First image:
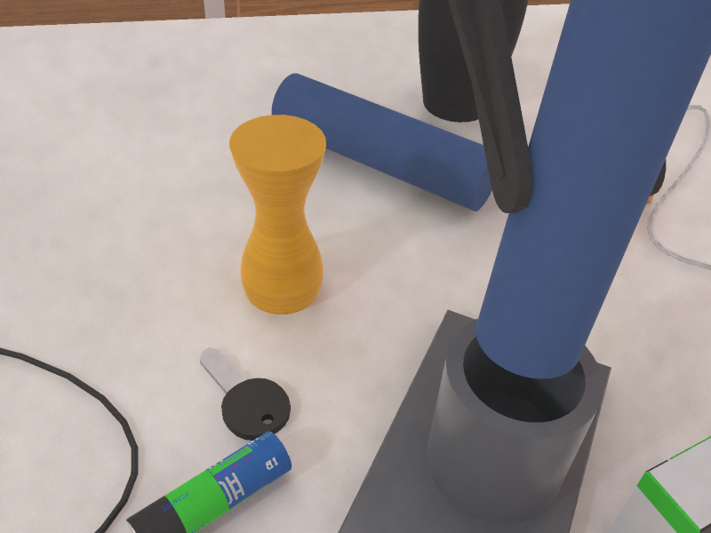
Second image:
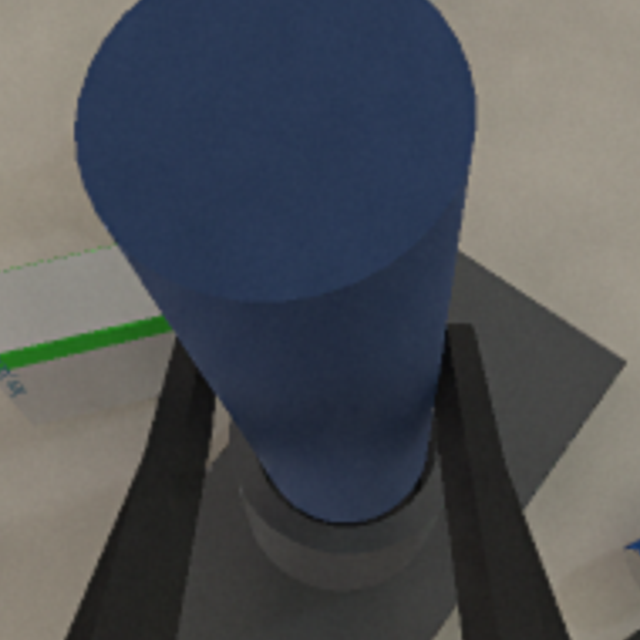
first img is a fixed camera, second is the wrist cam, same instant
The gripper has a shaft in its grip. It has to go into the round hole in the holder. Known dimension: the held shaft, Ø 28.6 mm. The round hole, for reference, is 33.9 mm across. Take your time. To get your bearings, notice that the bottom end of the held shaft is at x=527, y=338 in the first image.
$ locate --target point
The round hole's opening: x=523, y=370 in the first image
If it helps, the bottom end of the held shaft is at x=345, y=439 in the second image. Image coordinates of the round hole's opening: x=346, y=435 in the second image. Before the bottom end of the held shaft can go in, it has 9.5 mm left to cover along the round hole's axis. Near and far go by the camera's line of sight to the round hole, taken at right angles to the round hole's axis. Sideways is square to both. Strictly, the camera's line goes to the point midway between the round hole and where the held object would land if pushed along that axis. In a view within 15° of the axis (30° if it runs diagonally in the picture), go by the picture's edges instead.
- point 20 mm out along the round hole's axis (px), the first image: x=539, y=323
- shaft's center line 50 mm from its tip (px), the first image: x=582, y=186
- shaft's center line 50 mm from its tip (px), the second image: x=326, y=356
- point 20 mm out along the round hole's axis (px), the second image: x=349, y=401
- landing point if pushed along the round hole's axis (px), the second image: x=343, y=454
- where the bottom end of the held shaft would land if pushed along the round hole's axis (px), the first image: x=520, y=360
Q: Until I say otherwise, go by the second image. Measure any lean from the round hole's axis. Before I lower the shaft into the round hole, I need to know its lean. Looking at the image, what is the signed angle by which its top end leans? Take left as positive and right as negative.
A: 3.8°
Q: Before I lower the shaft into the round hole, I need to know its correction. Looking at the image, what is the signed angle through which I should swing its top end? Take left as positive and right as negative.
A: -3.8°
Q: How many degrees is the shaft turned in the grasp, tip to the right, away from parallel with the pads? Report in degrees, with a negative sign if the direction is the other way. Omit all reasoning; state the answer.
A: 4.1
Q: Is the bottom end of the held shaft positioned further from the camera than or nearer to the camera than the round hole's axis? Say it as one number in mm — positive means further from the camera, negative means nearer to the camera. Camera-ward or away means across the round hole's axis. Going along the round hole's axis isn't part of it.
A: -4
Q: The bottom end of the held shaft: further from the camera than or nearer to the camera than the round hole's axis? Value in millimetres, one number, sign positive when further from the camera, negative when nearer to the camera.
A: -4
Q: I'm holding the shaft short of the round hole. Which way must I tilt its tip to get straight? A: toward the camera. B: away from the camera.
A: A
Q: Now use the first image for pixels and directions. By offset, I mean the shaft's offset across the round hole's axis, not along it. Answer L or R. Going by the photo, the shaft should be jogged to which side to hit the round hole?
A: R
